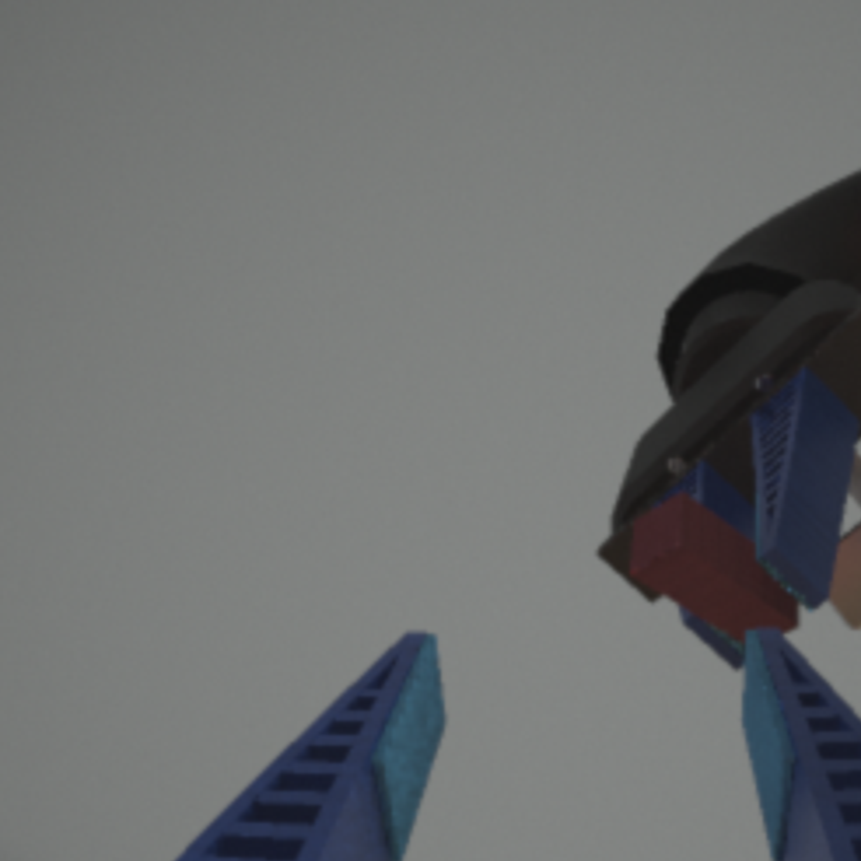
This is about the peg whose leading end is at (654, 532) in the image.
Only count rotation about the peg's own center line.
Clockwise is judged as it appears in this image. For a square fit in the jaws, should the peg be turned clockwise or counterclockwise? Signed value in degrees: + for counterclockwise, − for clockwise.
17
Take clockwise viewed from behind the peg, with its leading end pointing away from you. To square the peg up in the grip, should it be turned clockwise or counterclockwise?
clockwise
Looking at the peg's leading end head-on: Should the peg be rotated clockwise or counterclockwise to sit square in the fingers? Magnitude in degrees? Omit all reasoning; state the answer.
17 degrees counterclockwise
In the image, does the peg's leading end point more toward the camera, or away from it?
toward
